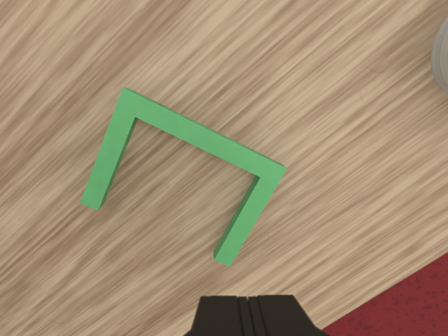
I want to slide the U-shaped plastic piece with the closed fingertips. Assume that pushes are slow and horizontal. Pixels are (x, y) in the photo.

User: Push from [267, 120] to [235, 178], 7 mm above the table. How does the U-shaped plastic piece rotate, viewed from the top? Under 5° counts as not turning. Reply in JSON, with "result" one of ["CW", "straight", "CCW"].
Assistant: {"result": "CW"}
